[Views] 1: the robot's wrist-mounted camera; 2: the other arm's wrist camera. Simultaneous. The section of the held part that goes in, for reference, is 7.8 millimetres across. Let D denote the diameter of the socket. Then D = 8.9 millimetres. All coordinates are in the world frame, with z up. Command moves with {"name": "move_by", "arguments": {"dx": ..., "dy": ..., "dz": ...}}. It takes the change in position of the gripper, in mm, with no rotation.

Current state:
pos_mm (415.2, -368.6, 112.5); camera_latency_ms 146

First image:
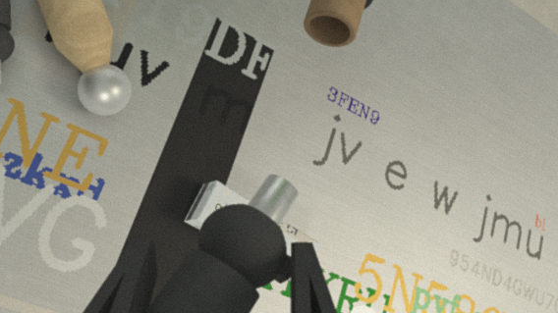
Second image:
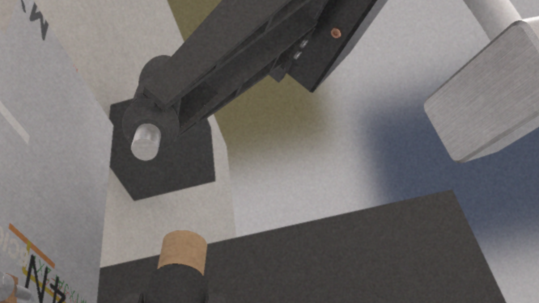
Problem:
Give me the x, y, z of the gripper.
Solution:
(415.2, -368.6, 112.5)
